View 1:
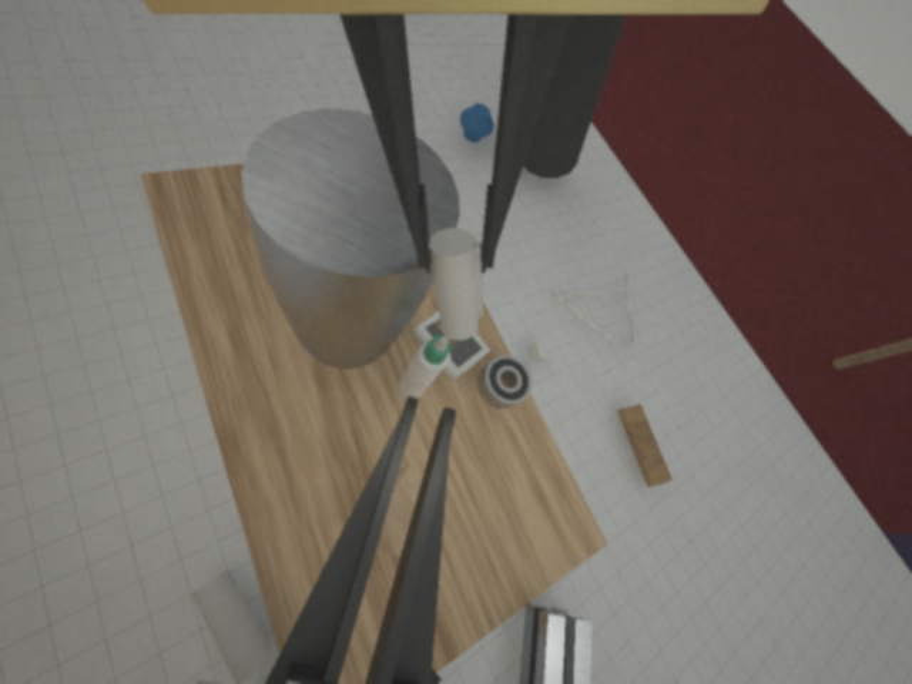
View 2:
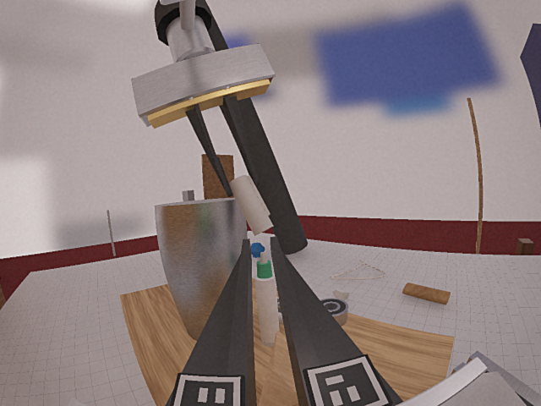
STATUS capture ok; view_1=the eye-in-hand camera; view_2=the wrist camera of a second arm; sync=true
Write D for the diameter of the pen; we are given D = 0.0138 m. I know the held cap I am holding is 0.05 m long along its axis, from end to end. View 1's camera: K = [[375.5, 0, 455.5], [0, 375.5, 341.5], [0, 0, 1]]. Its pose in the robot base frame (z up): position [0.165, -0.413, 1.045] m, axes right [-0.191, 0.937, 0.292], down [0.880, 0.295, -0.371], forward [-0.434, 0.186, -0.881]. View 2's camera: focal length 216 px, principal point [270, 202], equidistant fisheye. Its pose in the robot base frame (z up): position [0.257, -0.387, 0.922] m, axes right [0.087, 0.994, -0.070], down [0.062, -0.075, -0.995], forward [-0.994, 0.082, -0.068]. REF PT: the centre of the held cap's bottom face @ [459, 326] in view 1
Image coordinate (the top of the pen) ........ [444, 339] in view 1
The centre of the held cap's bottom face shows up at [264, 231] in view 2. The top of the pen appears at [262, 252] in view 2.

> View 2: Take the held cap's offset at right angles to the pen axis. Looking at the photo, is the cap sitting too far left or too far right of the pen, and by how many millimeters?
Too far right, 2 mm
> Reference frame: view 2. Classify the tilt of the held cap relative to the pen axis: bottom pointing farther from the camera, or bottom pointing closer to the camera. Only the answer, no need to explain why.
Closer
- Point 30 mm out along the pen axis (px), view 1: [461, 315]
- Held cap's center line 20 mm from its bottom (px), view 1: [456, 296]
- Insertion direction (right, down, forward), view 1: [-0.29, 0.37, 0.88]
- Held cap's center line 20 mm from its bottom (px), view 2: [253, 210]
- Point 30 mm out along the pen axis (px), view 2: [260, 218]
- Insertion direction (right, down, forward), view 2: [0.07, 1.00, 0.07]
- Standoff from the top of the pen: 19 mm
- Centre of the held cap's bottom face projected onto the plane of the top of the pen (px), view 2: [265, 252]
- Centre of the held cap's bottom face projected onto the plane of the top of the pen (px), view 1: [449, 340]
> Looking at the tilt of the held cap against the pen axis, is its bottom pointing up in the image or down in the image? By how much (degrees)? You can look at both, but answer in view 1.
16° down
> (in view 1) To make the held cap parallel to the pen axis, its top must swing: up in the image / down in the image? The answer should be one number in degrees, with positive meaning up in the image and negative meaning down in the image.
-16
